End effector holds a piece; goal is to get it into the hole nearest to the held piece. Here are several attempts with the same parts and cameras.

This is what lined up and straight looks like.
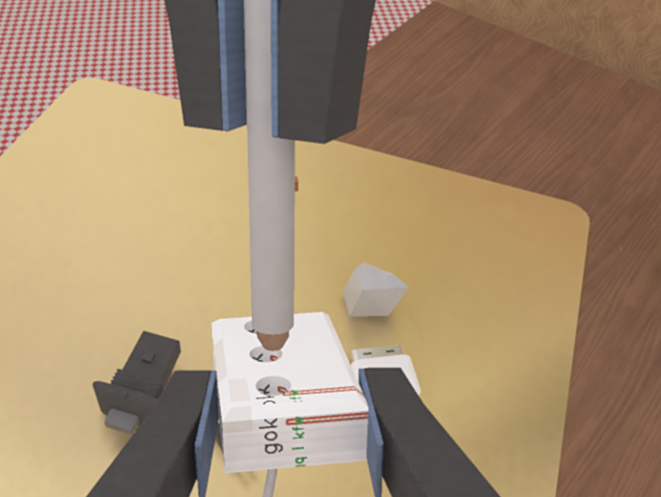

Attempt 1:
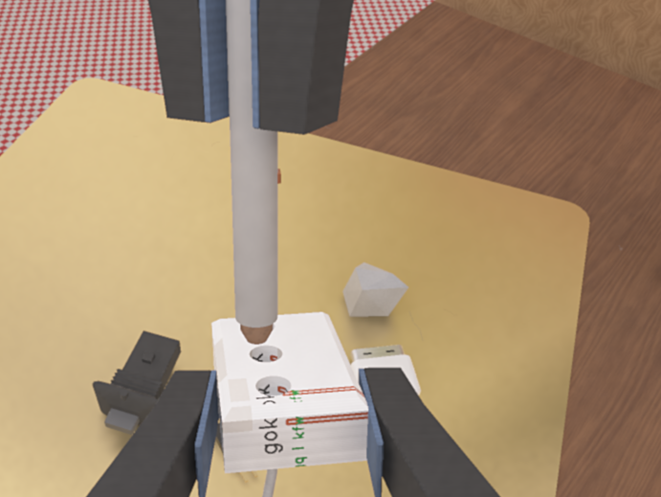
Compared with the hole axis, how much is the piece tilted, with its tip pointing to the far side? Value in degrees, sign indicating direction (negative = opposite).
-1
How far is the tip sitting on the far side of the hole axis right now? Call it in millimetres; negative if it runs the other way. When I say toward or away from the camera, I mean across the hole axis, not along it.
0.5
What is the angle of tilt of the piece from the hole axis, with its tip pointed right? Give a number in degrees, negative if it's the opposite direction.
0
